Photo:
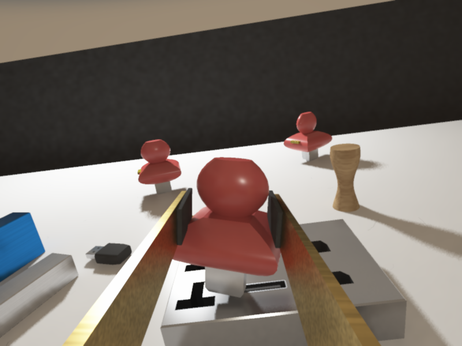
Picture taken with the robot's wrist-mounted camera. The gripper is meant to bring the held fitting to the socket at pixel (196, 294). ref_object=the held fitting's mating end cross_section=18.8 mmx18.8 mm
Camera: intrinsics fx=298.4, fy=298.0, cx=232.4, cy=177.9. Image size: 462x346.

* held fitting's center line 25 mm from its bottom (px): (230, 239)
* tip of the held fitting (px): (228, 285)
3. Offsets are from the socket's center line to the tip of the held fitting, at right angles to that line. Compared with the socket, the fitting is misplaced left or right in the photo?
Right
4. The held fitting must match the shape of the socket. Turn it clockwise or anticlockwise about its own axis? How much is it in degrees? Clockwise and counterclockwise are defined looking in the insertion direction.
14.6 degrees anticlockwise
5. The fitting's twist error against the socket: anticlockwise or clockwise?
The twist error is clockwise.
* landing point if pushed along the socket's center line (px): (229, 290)
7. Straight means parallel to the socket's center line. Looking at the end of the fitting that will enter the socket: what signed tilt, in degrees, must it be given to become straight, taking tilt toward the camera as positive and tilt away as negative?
-3.5°
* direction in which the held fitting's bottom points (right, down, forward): [-0.03, 0.97, 0.23]
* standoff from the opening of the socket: 3.2 mm
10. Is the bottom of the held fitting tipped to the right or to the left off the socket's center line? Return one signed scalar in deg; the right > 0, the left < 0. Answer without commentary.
-10.5
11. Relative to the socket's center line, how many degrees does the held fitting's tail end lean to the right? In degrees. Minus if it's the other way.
10.5
